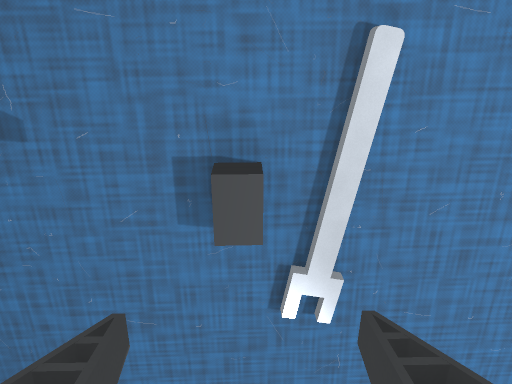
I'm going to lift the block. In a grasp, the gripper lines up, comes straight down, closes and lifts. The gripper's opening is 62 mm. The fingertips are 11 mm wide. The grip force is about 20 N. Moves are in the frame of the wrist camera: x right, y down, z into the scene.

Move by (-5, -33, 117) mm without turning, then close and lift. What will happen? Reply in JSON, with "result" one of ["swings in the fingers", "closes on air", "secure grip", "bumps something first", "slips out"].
{"result": "secure grip"}

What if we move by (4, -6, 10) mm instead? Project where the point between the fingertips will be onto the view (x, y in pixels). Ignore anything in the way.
(259, 294)

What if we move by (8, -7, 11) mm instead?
(273, 290)

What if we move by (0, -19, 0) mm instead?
(244, 256)

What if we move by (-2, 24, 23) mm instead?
(240, 373)

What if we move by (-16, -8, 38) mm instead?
(204, 267)

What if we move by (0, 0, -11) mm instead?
(243, 345)

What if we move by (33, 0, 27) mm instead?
(342, 298)
